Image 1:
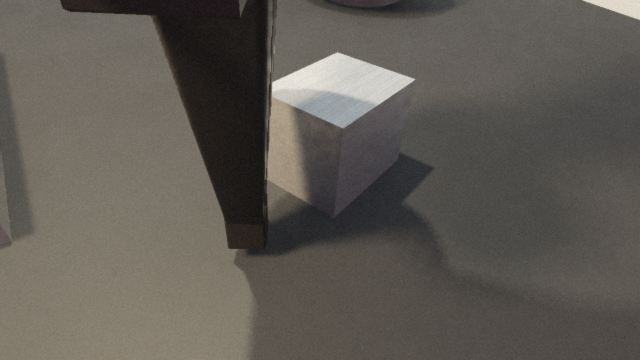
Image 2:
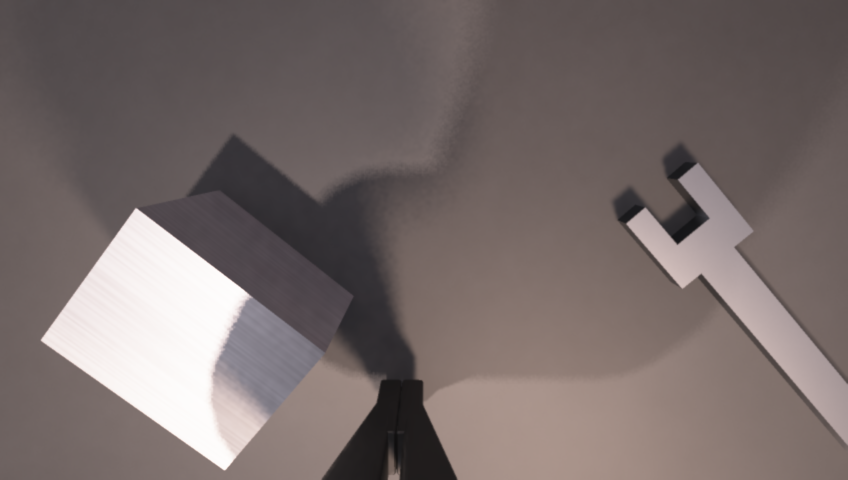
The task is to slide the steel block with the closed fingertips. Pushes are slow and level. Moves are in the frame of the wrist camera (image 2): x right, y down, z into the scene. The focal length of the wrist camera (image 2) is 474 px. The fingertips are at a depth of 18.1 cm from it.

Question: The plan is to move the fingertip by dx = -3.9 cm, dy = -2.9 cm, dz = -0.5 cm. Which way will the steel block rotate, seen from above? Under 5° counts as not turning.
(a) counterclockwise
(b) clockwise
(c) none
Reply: c

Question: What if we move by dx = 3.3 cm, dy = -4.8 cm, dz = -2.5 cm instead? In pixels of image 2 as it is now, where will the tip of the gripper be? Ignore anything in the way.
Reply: [499, 276]

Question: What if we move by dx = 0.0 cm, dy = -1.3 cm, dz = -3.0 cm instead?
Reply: [398, 389]

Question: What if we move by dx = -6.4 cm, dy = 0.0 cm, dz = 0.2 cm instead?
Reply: [235, 396]

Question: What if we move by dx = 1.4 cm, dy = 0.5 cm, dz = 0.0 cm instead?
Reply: [437, 411]

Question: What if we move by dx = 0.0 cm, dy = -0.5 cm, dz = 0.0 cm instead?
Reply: [402, 383]

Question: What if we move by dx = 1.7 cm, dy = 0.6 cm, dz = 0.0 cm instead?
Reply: [445, 413]
